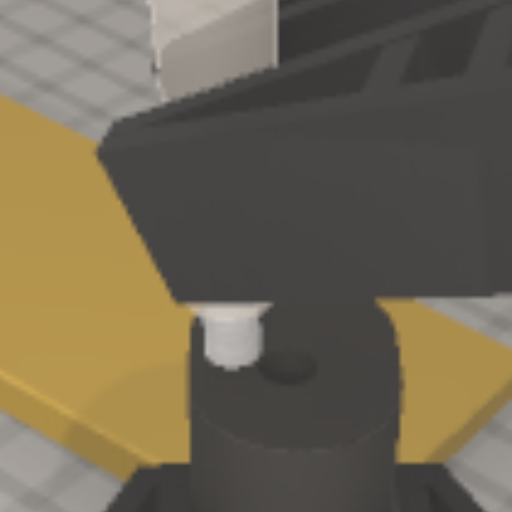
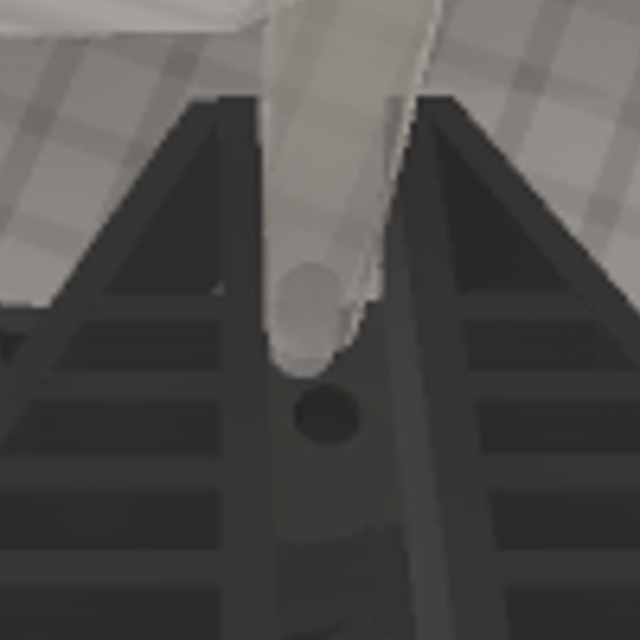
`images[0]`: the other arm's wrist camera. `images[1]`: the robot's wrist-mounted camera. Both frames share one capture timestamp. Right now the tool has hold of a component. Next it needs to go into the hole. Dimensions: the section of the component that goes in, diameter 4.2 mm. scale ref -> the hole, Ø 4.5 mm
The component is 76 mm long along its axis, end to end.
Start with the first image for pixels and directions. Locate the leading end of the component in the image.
(233, 353)
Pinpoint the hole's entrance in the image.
(288, 367)
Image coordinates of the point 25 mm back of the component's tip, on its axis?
(216, 35)
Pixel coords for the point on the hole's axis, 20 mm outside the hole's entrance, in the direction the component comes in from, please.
(296, 132)
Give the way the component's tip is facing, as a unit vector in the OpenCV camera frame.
[0.06, 0.77, 0.64]
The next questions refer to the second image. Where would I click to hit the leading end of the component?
(301, 351)
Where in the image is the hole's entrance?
(327, 415)
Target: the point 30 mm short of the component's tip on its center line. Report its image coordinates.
(341, 84)
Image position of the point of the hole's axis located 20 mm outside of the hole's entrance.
(341, 274)
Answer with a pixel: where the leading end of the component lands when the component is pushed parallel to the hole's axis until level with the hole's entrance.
(300, 363)
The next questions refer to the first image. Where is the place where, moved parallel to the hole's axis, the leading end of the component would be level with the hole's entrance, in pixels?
(233, 371)
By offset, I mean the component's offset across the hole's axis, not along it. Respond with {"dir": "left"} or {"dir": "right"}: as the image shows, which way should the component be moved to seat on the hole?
{"dir": "right"}
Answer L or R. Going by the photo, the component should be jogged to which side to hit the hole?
R
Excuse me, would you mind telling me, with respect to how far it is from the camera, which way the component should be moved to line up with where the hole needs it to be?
Farther from the camera
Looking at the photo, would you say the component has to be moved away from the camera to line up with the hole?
Yes
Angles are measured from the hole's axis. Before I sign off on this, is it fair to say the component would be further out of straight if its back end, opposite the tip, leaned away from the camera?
Yes
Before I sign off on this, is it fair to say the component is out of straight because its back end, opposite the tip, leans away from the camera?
Yes
